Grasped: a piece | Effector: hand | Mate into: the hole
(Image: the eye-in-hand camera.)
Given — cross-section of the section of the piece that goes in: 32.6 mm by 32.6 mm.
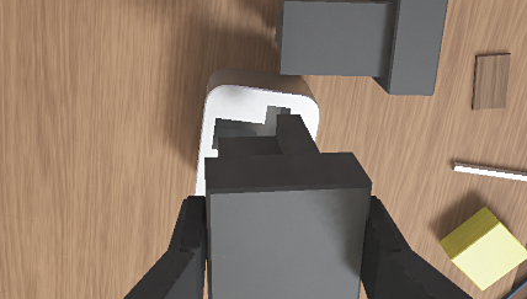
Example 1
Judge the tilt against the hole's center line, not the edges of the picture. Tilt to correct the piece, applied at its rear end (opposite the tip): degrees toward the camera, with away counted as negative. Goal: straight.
4°
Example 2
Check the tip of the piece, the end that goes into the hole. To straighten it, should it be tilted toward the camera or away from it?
Away from it
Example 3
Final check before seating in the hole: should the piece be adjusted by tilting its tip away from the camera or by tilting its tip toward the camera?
It should be adjusted by tilting its tip 4° away from the camera.
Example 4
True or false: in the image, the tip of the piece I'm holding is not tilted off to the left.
False
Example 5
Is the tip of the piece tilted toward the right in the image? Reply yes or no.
no
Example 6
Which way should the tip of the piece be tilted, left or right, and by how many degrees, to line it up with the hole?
Right, 4 degrees
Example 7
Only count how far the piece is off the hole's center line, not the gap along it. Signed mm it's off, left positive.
-3.0 mm
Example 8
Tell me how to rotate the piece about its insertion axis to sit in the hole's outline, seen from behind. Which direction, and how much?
Clockwise, 8 degrees
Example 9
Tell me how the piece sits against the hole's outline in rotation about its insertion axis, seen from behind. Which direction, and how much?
Counterclockwise, 8 degrees
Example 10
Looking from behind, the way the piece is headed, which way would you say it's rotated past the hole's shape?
Counterclockwise.
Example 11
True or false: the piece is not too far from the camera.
True
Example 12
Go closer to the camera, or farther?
Farther.
